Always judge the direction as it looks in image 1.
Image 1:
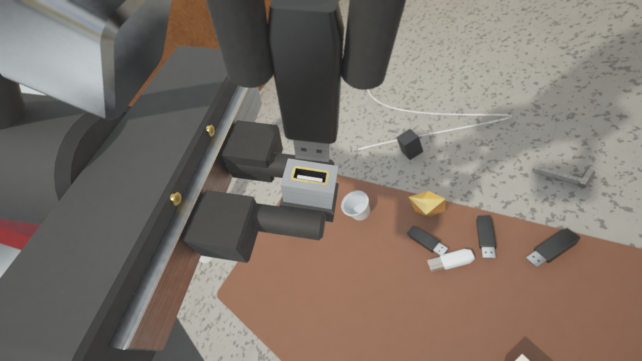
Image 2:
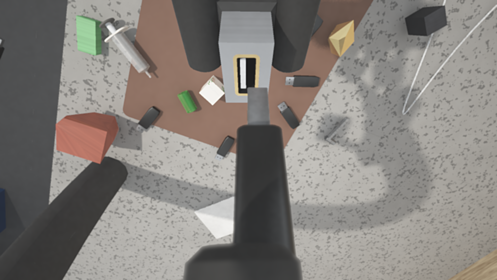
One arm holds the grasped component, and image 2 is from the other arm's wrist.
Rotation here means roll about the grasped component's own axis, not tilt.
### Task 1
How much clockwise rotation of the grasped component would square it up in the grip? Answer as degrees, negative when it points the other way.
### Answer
-10
